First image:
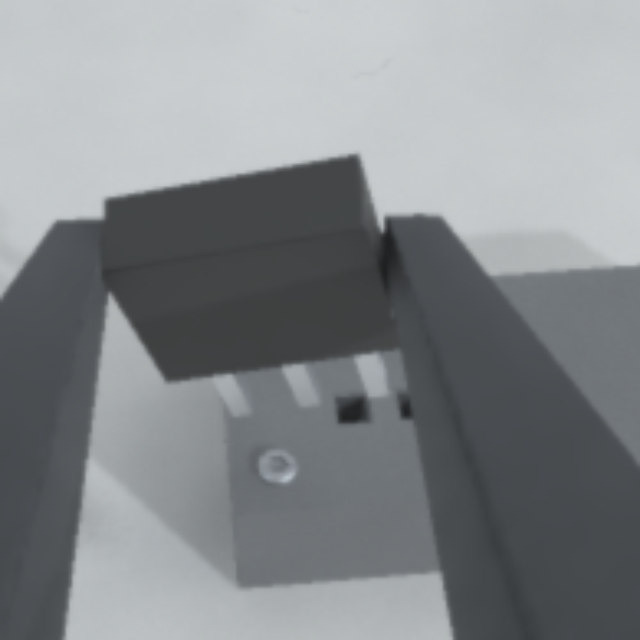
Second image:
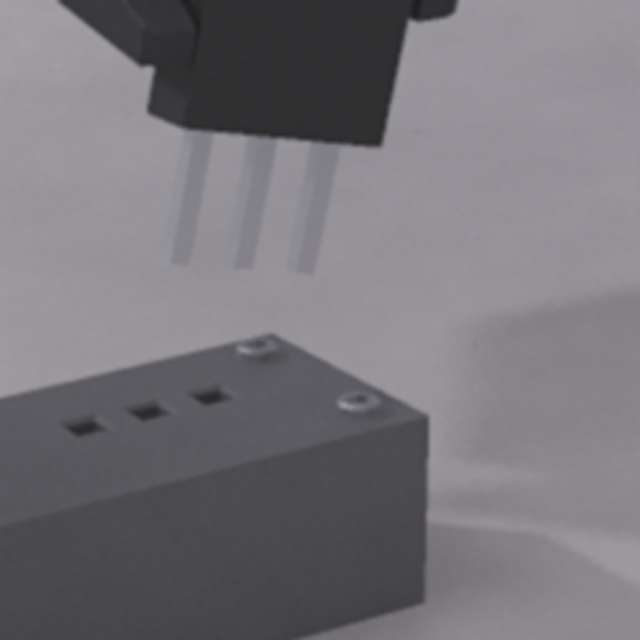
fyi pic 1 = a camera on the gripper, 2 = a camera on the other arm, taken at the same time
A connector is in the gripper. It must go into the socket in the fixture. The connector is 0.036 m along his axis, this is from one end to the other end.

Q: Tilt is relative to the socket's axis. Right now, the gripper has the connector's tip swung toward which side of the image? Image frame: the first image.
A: Right

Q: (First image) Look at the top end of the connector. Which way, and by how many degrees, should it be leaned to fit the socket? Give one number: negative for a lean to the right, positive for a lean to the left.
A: -13°

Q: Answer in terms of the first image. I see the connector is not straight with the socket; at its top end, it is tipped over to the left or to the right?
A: It is tipped to the left.

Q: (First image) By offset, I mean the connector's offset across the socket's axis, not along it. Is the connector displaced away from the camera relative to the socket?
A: No

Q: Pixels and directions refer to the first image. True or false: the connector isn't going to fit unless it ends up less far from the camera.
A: False

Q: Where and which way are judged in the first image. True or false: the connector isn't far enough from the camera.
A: True

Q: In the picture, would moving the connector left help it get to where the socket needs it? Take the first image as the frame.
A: No

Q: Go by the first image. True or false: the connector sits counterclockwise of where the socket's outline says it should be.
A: False.

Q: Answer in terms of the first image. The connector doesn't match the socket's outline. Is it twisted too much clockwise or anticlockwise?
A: clockwise

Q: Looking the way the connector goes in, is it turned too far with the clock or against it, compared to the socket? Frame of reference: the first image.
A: With it

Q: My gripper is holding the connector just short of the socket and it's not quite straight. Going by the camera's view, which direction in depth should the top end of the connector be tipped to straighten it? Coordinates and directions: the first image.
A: Away from the camera

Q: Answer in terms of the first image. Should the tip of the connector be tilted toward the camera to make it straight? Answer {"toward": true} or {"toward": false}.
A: {"toward": true}
